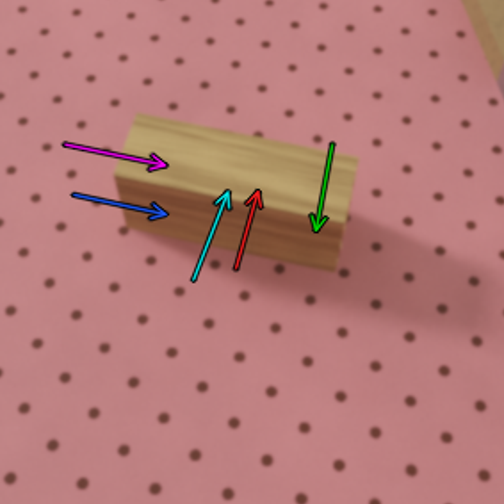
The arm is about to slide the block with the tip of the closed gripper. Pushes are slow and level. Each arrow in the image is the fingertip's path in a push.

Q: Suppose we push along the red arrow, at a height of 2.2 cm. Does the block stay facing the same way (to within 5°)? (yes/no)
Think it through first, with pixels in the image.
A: The push goes from (235, 268) to (257, 191).
In the image, it goes mostly up.
The center of mass is at (237, 194). Projected to the push's height, it's at (237, 183).
The push's line passes right of the center of mass.
Pushing up, right of the center of mass, turns it counterclockwise.
Answer: no
